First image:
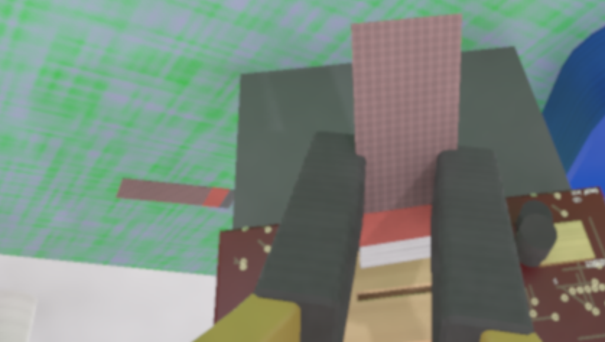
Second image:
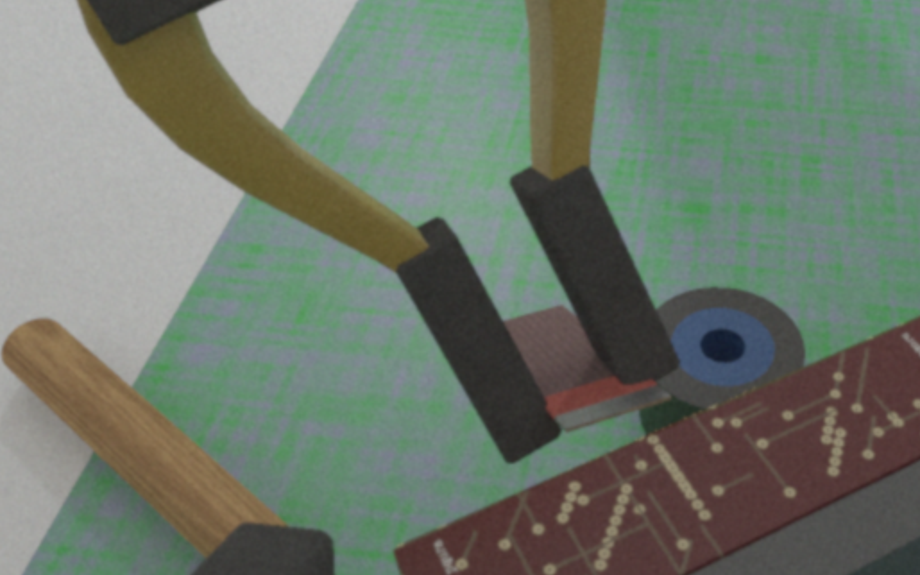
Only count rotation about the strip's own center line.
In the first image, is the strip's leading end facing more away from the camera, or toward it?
away
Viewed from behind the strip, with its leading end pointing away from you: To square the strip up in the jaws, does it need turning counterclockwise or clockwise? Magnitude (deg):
17° clockwise
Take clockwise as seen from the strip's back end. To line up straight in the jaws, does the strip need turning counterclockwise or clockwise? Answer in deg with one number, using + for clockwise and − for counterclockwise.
17
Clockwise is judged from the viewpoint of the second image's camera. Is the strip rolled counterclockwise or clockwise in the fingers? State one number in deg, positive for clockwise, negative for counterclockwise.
17
